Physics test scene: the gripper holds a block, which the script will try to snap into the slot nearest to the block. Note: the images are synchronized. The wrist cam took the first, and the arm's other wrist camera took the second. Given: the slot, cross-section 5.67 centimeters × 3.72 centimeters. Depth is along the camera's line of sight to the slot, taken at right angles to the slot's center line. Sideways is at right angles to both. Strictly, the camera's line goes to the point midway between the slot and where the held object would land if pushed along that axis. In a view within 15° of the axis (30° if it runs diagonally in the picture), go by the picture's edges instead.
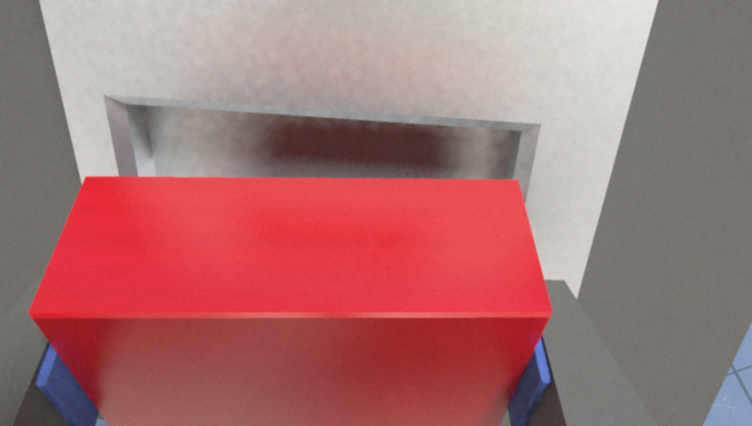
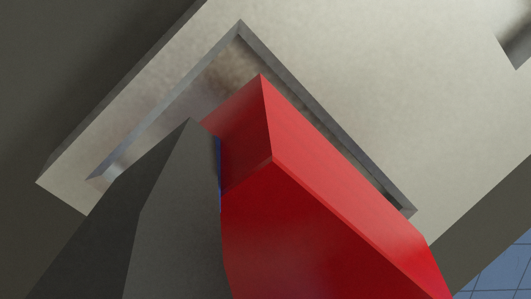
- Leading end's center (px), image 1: [311, 258]
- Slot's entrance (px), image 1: [319, 234]
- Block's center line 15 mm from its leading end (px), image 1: [305, 352]
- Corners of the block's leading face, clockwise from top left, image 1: [86, 173], [517, 177], [475, 320], [152, 320]
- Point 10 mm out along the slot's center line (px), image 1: [308, 273]
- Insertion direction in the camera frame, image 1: [0.07, -0.51, 0.86]
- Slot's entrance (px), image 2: [271, 197]
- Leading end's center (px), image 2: [284, 212]
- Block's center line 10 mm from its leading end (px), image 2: [290, 254]
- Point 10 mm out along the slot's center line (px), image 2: [284, 222]
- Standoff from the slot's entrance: 8 mm
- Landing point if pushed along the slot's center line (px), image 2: [274, 194]
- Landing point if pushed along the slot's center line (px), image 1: [319, 229]
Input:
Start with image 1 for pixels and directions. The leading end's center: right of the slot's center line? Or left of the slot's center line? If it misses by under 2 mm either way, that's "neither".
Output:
neither
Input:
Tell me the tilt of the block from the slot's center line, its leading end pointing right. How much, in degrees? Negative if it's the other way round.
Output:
-10
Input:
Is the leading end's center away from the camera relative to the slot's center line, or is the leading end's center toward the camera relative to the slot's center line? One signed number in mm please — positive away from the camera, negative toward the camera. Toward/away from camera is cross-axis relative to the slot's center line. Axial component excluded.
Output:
-1
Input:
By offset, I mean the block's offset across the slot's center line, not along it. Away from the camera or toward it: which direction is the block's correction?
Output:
Away from the camera.
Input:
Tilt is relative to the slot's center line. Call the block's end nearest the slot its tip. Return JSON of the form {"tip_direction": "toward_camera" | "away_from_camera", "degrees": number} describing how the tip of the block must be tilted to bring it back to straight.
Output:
{"tip_direction": "away_from_camera", "degrees": 16}
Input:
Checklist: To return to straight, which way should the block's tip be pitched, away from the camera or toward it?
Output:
The tip should be pitched 16° away from the camera.
